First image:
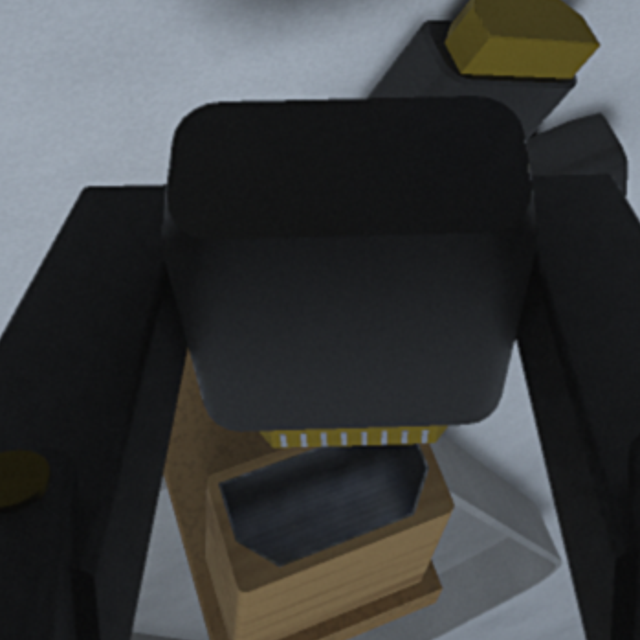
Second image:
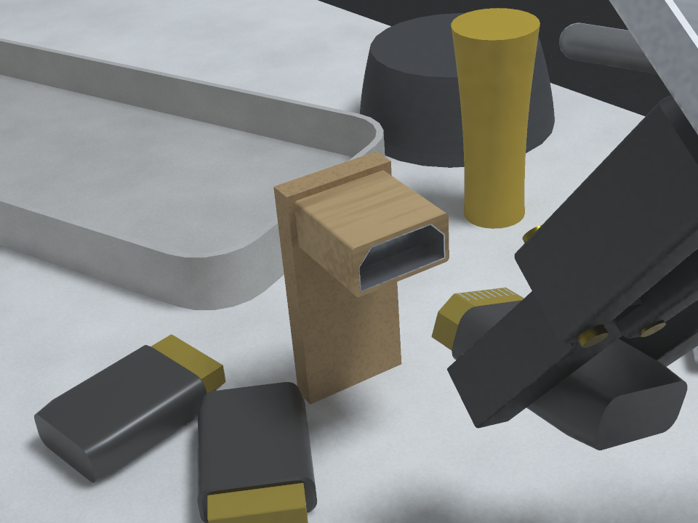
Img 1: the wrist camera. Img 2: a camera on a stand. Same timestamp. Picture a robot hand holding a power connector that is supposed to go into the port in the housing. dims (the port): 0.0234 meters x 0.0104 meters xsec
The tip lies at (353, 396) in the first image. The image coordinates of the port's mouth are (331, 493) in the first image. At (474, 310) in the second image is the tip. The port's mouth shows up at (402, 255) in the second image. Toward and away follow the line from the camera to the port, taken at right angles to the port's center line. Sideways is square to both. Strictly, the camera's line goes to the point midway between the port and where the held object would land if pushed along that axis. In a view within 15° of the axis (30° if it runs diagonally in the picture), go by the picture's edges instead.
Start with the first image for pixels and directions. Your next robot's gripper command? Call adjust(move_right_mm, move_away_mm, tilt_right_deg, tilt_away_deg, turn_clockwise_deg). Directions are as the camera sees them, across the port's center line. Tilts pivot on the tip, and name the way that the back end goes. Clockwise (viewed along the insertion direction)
adjust(0.0, 0.0, 5, 3, -20)
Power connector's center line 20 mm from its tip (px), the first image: (352, 312)
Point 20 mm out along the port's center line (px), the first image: (346, 426)
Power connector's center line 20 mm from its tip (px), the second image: (542, 352)
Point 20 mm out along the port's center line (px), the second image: (453, 294)
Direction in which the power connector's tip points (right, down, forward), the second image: [-0.61, -0.40, 0.69]
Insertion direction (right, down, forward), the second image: [-0.52, -0.43, 0.74]
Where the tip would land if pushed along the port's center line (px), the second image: (402, 255)
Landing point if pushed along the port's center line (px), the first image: (331, 493)

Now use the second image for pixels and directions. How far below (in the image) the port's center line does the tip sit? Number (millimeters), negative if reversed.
0.0
